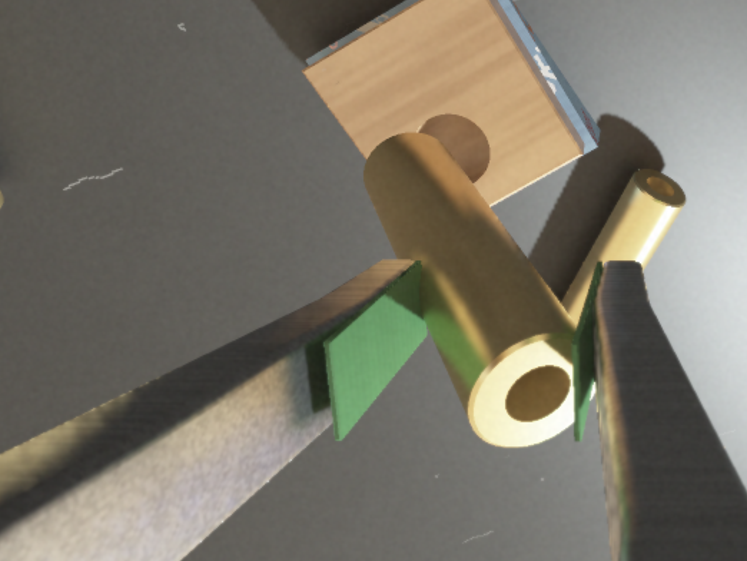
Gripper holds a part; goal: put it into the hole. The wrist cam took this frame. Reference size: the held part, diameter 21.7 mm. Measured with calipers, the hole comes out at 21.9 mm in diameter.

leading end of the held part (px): (410, 173)
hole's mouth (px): (451, 151)
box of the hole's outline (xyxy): [411, 114, 490, 188]
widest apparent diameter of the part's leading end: 92 px
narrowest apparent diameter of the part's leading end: 79 px
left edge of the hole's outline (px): (412, 152)
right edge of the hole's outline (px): (490, 151)
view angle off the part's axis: 27°
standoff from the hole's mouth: 27.4 mm
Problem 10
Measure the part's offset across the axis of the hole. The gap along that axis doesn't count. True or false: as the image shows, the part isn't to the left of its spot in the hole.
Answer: False
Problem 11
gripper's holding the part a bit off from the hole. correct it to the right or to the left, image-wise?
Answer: to the right
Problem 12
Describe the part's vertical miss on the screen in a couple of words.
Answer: Too far up
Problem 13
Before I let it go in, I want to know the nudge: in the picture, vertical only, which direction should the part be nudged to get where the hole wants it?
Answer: Down
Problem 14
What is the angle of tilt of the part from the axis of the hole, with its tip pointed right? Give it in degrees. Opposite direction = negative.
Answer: -26
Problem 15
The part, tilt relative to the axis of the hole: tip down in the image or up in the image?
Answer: up
